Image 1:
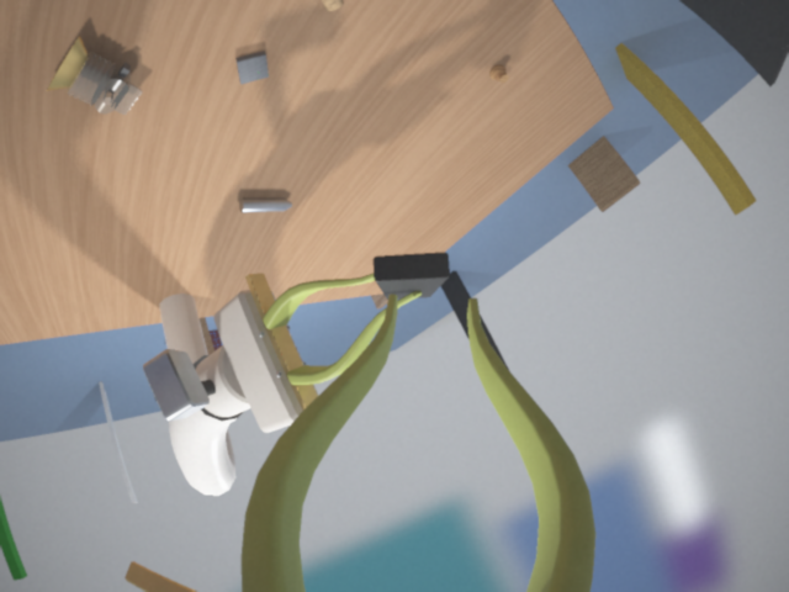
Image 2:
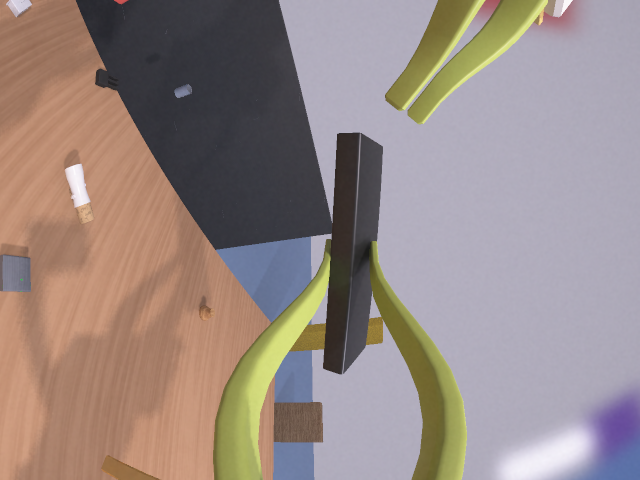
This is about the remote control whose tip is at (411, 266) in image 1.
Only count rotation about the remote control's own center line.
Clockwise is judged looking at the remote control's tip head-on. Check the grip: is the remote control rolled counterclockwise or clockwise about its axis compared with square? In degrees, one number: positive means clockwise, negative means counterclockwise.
22
